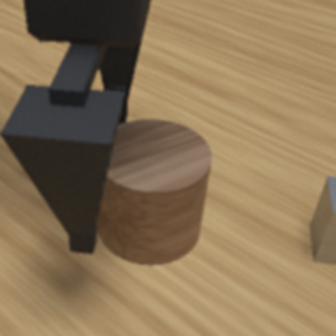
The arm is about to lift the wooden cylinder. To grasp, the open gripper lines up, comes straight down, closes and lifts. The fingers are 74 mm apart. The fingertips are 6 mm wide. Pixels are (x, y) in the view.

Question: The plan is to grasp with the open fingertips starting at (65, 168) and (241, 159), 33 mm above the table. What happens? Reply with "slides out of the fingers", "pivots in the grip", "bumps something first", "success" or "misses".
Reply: success
